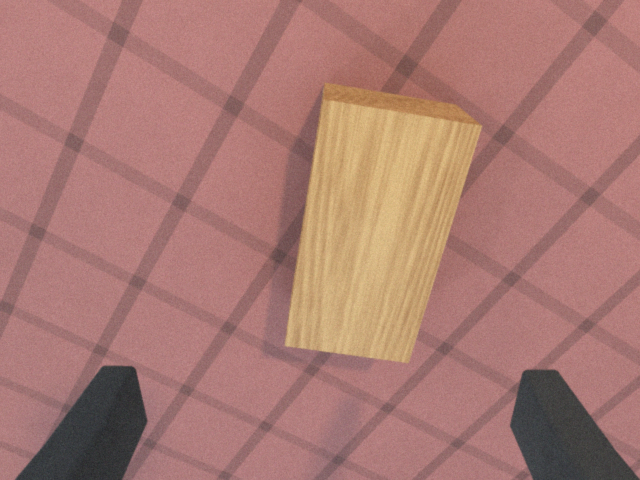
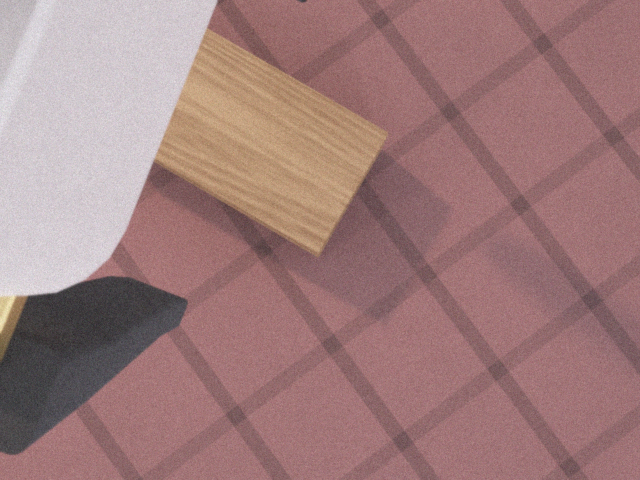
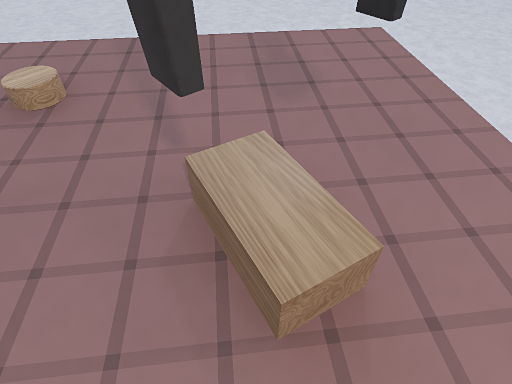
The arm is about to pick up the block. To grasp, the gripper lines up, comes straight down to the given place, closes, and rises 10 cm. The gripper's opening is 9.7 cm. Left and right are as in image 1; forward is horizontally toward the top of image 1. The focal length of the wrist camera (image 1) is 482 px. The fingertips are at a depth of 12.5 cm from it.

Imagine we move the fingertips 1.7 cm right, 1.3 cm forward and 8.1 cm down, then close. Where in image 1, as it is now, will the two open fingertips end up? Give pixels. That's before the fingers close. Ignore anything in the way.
(249, 222) and (494, 223)

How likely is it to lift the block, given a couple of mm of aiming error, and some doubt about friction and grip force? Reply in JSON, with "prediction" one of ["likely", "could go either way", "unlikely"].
{"prediction": "likely"}
